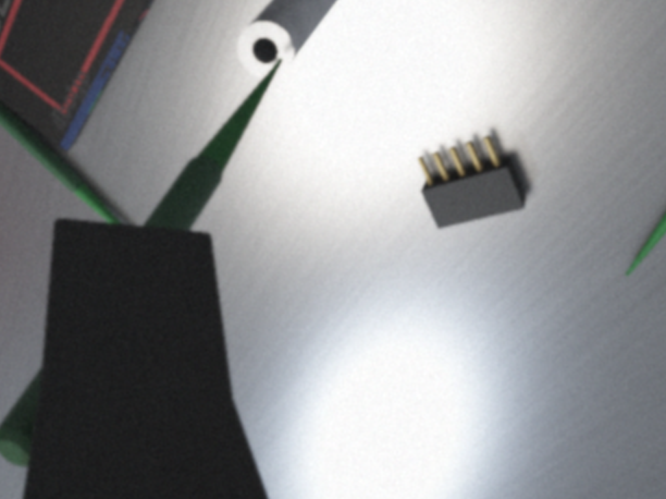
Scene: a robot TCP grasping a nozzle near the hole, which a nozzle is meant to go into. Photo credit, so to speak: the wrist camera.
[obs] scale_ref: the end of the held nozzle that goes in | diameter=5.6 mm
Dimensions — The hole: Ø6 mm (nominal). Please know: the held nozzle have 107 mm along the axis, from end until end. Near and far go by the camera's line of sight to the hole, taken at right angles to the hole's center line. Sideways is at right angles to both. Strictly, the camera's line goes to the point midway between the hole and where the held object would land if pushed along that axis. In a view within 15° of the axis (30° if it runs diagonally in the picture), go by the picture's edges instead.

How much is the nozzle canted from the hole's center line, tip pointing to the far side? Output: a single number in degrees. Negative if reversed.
+1
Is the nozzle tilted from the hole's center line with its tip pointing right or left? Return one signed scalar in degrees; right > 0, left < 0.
-2
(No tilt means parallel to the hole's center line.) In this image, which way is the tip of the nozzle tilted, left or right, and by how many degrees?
Left, 2 degrees
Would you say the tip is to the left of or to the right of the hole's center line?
Right
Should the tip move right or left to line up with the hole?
Left
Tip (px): (281, 59)
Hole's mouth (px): (265, 50)
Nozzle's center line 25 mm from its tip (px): (240, 119)
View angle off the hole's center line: 31°
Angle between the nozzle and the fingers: 25°
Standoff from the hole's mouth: 2.0 mm
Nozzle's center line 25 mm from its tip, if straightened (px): (235, 118)
